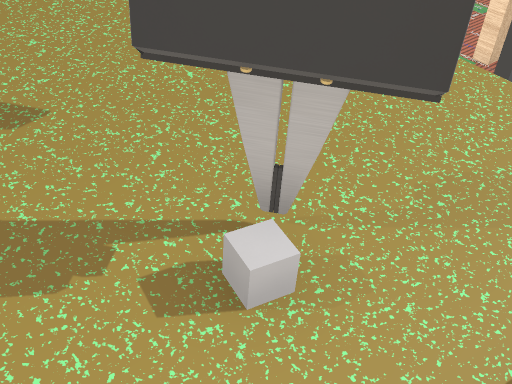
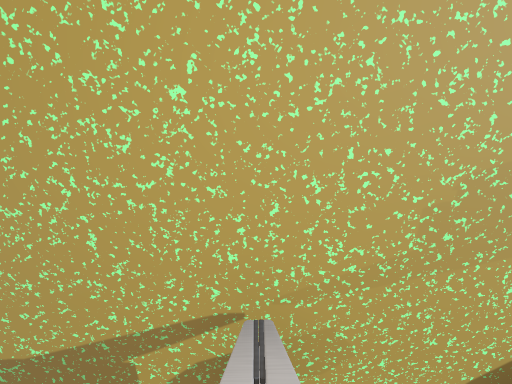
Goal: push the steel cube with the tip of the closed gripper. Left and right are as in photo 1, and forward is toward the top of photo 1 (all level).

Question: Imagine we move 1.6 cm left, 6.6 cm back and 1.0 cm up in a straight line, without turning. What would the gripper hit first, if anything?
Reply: The steel cube
